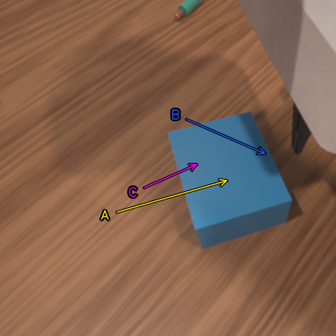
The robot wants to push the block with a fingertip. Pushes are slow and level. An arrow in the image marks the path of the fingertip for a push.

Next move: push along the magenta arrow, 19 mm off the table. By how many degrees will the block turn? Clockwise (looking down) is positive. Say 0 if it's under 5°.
10
